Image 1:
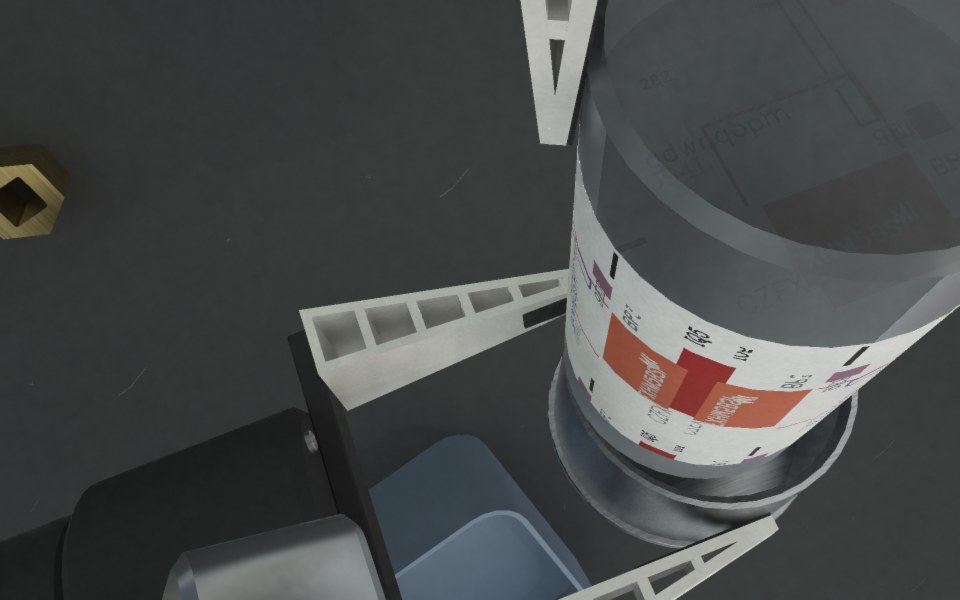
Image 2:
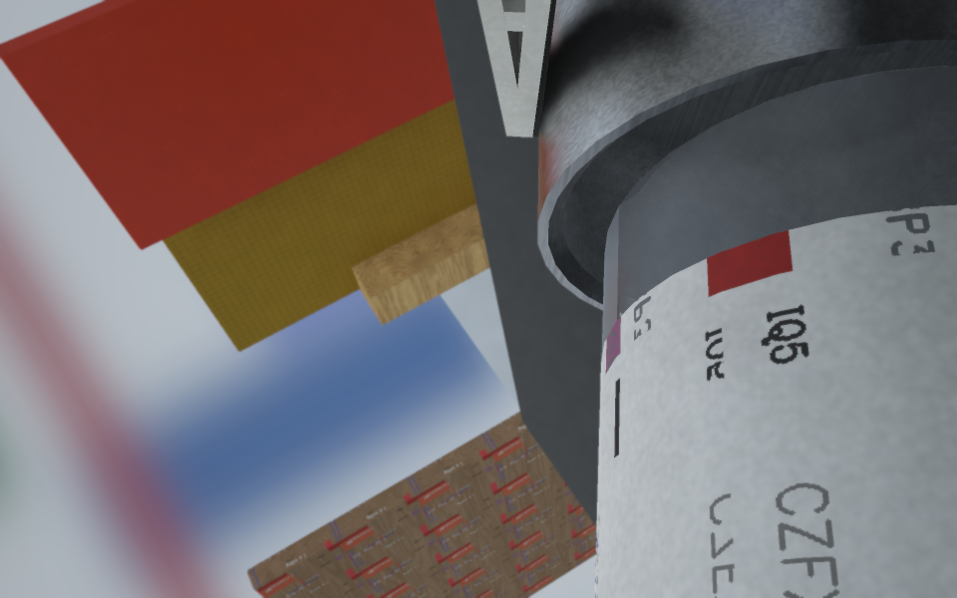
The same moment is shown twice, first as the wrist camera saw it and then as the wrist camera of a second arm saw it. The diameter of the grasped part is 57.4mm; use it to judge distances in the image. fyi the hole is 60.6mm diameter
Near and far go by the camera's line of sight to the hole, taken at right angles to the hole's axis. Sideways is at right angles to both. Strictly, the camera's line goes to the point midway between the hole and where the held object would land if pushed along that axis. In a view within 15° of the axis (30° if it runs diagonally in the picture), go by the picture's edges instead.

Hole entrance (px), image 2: (818, 234)
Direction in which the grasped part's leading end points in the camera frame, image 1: [0.06, 0.39, 0.92]
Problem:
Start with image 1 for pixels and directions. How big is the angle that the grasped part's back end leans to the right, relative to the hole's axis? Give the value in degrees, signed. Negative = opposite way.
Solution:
0
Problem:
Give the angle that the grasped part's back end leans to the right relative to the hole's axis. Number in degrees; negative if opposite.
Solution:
0
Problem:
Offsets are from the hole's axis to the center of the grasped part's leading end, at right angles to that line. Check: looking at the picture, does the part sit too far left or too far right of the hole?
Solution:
Too far left
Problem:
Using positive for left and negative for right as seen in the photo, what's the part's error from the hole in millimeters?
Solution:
+4.8 mm
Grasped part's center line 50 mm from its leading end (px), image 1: (737, 258)
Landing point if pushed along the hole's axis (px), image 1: (687, 358)
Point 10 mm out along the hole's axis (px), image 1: (720, 345)
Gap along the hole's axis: 3.0 mm
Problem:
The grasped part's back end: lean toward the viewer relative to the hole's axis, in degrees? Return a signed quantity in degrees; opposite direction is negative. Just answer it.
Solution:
6
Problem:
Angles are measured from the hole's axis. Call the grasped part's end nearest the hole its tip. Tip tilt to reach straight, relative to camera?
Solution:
6° toward the camera.
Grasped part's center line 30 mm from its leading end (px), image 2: (902, 503)
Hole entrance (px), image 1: (710, 363)
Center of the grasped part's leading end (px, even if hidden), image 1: (690, 353)
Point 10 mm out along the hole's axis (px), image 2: (829, 311)
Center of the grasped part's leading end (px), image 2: (861, 240)
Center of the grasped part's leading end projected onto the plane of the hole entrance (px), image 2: (857, 217)
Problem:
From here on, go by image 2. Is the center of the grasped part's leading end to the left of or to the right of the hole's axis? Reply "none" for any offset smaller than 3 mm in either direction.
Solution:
Right
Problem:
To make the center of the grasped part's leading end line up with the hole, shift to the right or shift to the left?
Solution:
Left
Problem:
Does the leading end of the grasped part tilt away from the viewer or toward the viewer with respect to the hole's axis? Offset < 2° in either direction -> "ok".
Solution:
Away
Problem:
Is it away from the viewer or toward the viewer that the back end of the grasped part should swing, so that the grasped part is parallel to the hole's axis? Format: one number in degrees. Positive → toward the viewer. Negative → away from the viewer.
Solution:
-6
